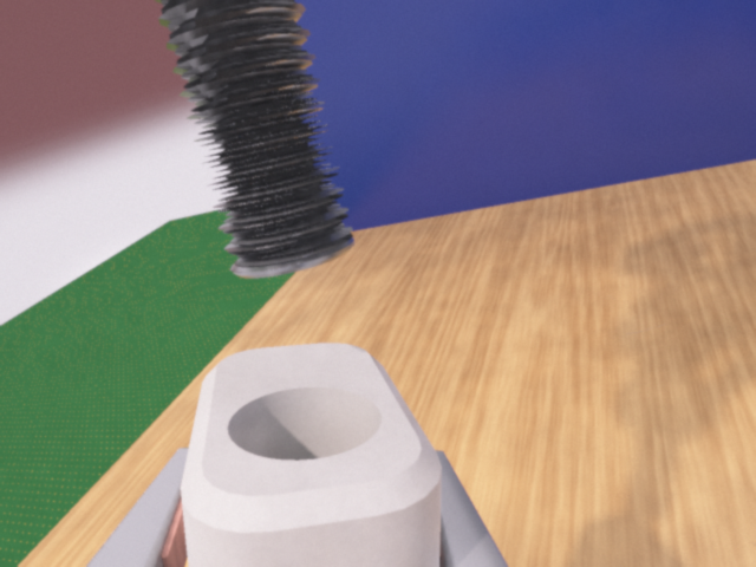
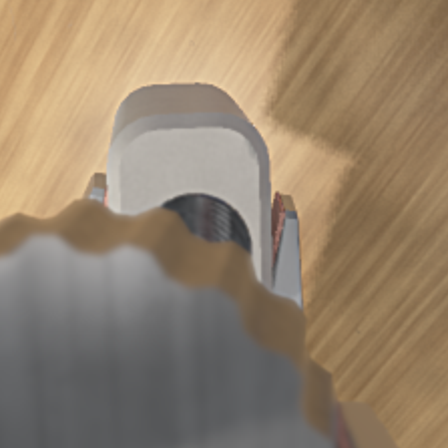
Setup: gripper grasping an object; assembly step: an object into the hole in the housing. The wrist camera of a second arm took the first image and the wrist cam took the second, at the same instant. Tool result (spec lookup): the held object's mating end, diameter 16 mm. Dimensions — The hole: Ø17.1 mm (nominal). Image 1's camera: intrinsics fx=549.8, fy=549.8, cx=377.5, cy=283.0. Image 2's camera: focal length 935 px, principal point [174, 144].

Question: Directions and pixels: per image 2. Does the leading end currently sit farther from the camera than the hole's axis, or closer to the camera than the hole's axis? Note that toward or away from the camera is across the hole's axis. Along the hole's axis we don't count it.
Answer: closer
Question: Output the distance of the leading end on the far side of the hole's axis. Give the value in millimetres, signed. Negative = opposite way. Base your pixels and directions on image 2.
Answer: -10
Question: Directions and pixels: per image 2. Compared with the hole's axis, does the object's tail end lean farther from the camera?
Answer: no
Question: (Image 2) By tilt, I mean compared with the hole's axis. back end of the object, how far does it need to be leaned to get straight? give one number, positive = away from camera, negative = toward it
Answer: +2°
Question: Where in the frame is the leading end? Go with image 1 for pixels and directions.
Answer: [295, 259]
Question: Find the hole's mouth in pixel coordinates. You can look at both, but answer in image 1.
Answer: [305, 418]
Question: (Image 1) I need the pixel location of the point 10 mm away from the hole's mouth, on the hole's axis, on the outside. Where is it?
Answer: [302, 334]
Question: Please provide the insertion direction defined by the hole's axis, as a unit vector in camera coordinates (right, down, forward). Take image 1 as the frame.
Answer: [0.01, 0.97, 0.23]
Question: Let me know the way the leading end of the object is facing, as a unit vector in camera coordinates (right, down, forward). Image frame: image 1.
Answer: [0.20, 0.94, 0.26]
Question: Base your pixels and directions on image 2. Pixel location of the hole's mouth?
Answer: [191, 281]
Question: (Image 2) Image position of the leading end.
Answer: [197, 245]
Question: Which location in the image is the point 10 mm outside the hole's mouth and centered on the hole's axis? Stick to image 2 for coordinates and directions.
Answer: [195, 302]
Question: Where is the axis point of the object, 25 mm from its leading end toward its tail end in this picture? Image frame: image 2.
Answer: [167, 305]
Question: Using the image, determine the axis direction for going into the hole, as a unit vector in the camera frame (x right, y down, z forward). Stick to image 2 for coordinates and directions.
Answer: [-0.04, -0.17, 0.98]
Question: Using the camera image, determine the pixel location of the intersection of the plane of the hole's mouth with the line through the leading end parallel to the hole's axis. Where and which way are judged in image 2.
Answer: [191, 216]
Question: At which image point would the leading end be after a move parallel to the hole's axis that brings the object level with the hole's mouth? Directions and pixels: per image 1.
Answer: [300, 381]
